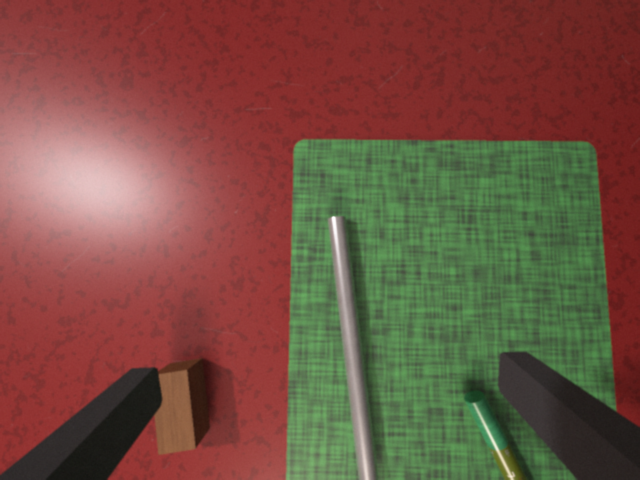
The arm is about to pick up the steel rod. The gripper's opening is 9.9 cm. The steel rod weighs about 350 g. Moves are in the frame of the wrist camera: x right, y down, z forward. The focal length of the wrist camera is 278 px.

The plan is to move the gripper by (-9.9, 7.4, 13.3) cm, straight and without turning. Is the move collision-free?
Yes
